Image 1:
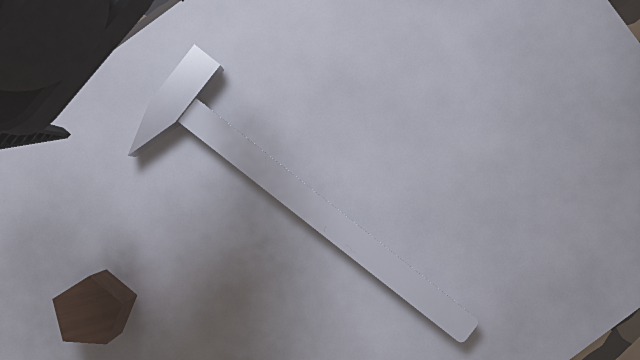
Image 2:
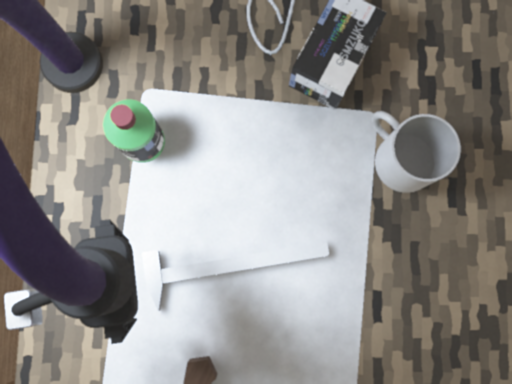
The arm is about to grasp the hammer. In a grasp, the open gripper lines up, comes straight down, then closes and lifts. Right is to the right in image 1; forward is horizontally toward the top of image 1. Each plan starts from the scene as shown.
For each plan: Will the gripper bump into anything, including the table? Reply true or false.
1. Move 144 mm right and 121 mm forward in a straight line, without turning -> true
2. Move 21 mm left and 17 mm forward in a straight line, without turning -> false
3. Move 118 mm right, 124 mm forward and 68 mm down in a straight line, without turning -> true
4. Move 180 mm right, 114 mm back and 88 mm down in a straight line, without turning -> false
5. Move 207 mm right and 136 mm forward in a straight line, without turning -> true
